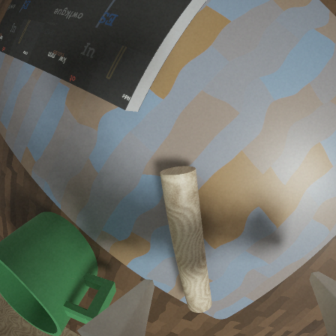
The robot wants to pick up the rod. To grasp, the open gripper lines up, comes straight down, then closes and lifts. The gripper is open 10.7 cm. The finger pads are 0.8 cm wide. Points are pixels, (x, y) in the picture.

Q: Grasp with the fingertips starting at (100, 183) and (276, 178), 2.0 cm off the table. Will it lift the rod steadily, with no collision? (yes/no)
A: no
